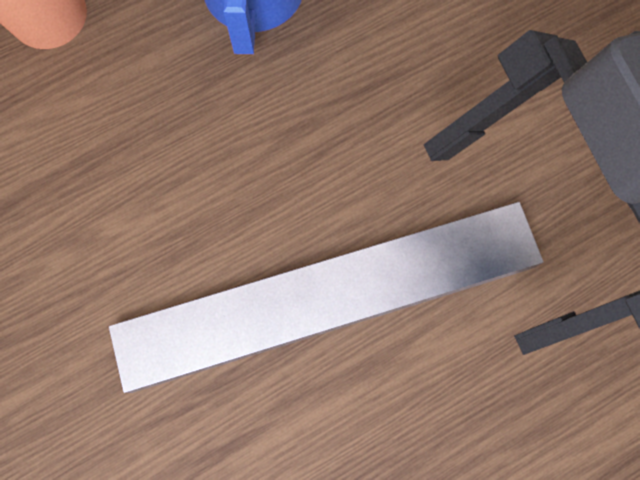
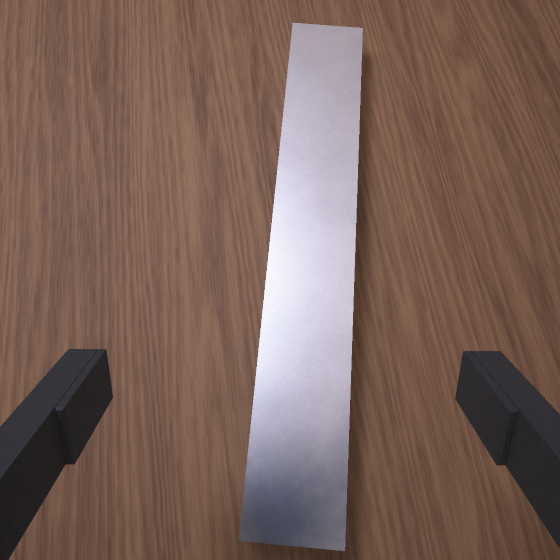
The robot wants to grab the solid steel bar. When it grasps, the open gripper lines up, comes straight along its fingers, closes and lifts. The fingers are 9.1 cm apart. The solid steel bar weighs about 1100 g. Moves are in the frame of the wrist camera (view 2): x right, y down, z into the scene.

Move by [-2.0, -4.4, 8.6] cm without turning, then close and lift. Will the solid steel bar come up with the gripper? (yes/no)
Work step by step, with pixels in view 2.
Open fingertips: [137, 236] and [338, 237]
Their height above the table: 1.3 cm
Way in: a finger hits the solid steel bar at [344, 258].
Answer: no
